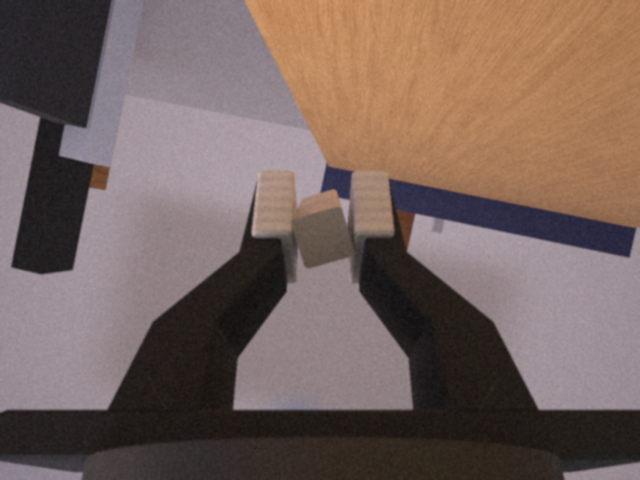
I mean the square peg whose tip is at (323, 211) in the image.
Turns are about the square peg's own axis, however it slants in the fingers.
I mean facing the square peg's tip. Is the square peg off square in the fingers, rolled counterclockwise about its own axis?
no

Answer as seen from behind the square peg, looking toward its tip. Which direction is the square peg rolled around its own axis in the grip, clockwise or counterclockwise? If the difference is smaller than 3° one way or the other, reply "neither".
counterclockwise
